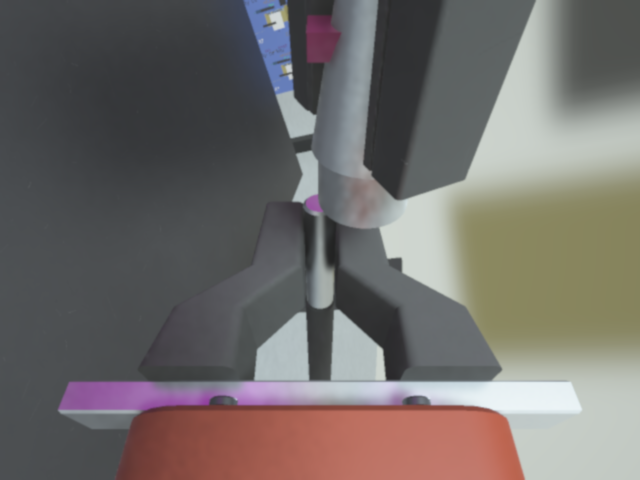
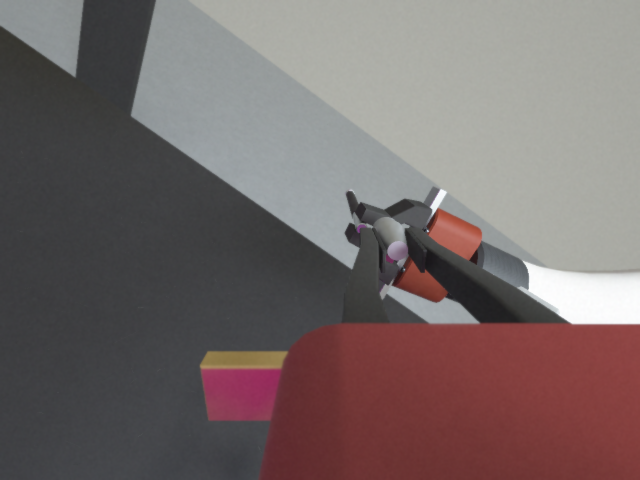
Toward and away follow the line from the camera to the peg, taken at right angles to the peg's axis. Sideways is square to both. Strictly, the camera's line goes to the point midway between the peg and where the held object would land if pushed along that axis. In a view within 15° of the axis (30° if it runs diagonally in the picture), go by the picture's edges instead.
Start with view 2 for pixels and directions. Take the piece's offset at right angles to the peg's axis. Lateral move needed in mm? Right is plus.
-14 mm

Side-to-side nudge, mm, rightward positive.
-14 mm
